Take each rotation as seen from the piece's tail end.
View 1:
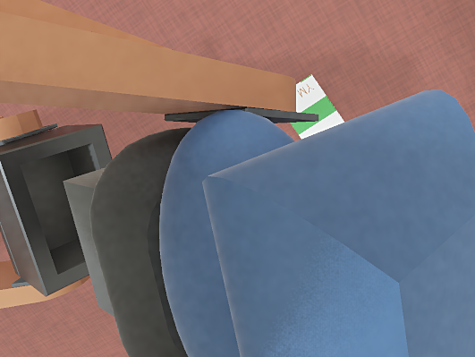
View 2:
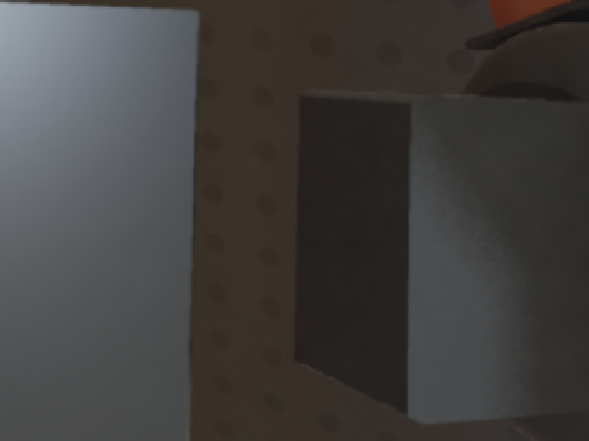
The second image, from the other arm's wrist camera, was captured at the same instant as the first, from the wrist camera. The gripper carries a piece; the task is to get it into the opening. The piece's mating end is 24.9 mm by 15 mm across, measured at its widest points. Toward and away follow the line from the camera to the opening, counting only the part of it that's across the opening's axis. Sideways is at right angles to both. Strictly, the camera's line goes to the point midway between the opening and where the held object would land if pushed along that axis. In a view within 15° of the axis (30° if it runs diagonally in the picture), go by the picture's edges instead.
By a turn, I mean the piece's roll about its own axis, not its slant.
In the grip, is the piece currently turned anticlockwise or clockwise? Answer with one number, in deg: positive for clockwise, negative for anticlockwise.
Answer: -16

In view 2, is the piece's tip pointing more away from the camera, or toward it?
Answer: Toward
